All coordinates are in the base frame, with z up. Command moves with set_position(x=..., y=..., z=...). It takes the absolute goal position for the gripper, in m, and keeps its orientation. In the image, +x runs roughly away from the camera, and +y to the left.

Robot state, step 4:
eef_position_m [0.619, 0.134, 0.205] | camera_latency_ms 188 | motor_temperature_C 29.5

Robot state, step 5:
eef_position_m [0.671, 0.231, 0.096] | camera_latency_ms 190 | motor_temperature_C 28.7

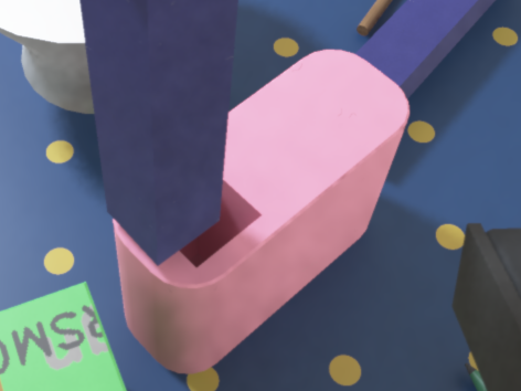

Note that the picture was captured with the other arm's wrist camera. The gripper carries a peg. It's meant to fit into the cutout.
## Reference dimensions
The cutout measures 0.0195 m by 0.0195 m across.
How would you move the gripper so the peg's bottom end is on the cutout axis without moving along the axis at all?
set_position(x=0.674, y=0.223, z=0.096)

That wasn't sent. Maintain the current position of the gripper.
set_position(x=0.671, y=0.231, z=0.096)
